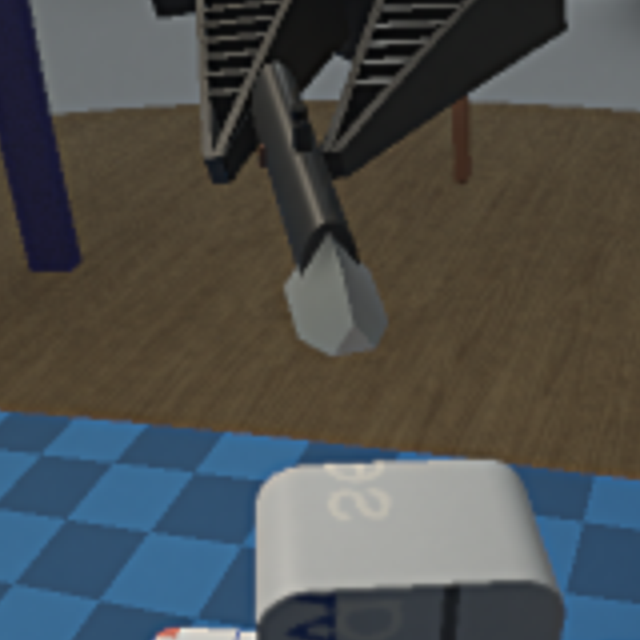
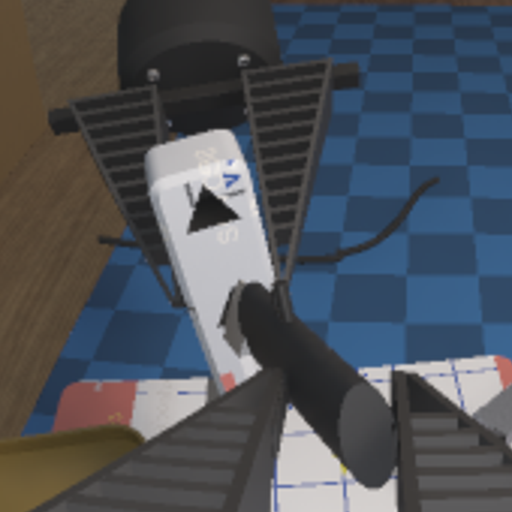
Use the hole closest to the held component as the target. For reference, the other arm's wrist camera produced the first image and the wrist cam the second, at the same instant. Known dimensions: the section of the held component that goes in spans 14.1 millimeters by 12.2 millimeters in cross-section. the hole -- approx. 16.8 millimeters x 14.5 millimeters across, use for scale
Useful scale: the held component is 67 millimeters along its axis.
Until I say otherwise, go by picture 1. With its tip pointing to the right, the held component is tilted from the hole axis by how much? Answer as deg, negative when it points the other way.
7
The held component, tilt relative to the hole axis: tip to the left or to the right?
Right
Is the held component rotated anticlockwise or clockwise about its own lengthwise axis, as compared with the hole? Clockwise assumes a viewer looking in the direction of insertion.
Clockwise
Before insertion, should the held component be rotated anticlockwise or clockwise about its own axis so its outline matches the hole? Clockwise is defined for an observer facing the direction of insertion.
Anticlockwise
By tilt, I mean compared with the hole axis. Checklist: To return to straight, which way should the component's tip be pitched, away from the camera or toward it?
The tip should be pitched 18° toward the camera.
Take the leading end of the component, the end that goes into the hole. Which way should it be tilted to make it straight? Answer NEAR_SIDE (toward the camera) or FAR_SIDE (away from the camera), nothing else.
NEAR_SIDE
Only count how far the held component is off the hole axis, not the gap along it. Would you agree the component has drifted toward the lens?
Yes
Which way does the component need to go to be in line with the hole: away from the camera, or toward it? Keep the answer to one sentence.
It needs to go away from the camera.
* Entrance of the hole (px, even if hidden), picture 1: (381, 550)
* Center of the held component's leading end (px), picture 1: (354, 343)
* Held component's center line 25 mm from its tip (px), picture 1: (319, 238)
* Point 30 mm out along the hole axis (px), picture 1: (361, 409)
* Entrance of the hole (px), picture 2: (210, 212)
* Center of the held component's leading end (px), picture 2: (239, 300)
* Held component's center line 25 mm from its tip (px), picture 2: (275, 340)
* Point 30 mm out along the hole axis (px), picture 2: (230, 276)
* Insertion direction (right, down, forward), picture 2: [-0.36, -0.46, 0.81]
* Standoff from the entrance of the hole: 44 mm
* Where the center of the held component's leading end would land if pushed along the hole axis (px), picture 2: (208, 203)
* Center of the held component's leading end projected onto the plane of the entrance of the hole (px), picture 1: (381, 529)
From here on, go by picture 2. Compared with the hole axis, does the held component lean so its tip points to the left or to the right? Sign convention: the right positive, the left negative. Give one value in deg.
-10
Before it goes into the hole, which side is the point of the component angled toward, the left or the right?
It's angled toward the left.
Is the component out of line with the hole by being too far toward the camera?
Yes
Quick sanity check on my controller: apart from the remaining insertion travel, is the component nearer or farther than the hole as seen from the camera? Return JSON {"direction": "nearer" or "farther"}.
{"direction": "nearer"}
